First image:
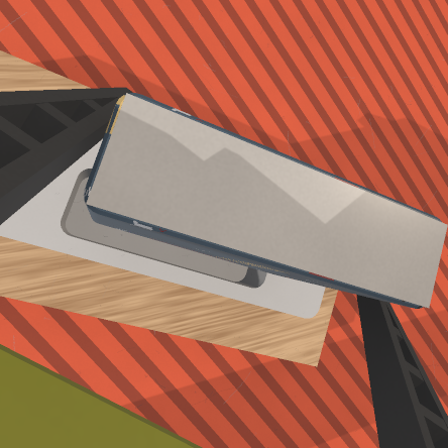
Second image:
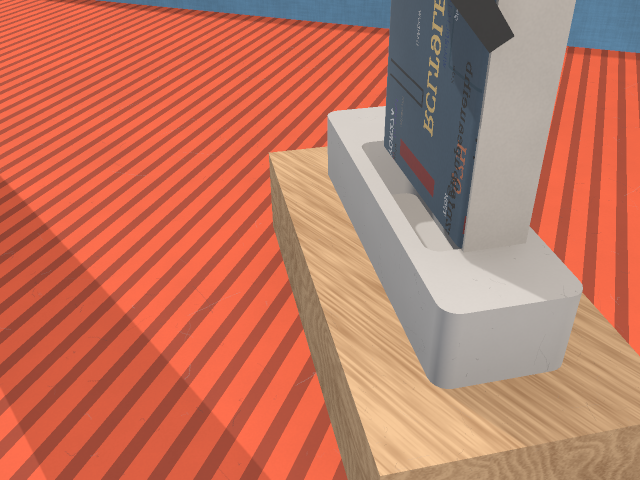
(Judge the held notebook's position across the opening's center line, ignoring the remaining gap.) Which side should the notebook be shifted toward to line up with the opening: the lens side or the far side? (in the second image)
the far side
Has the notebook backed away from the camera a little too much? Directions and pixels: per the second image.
No
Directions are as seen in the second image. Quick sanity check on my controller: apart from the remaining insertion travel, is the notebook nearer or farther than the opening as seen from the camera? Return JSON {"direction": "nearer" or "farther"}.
{"direction": "nearer"}
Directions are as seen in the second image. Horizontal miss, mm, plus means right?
8 mm
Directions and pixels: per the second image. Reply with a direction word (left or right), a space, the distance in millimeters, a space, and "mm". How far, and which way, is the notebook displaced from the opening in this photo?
right 8 mm
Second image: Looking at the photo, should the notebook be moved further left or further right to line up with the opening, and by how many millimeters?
Further left, 8 mm
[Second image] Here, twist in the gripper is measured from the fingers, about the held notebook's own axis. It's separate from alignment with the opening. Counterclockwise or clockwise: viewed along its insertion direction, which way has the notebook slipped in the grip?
It has slipped counterclockwise in the grip.
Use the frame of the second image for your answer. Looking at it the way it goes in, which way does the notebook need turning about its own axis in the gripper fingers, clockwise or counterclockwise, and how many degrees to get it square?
18° clockwise
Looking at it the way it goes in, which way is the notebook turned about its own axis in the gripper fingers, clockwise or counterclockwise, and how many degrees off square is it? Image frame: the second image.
18° counterclockwise
